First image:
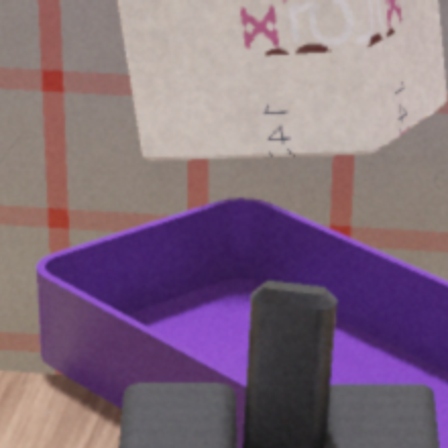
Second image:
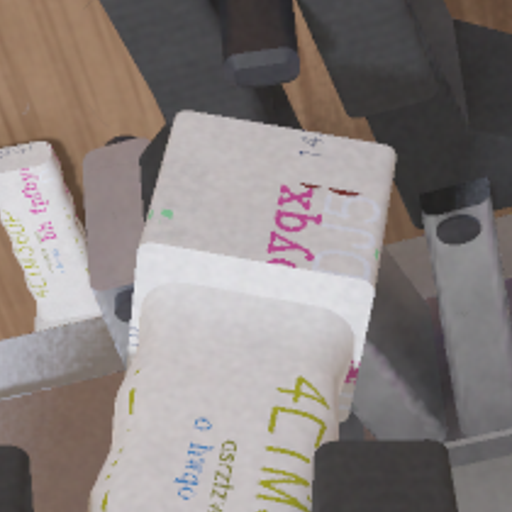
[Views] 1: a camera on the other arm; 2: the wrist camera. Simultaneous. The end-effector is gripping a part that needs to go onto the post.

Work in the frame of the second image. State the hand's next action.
Swing the part's back end 11° right, pivoting on its leading end. Roll it 14° counterclockwise, as seen from its back end. Shift the part 0.0034 m closer to the camera. Then slide it straight on.
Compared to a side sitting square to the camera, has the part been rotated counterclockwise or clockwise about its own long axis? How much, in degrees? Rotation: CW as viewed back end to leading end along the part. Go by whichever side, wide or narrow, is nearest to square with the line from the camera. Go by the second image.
3° counterclockwise
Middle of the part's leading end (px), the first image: (297, 131)
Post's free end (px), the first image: (294, 287)
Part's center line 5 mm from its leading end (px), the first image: (288, 59)
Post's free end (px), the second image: (262, 74)
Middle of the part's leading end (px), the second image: (275, 199)
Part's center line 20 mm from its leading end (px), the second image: (238, 368)
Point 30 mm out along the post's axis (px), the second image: (283, 308)
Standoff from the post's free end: 0.0125 m
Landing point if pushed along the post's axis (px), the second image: (267, 108)
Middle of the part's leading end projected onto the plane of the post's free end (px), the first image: (286, 302)
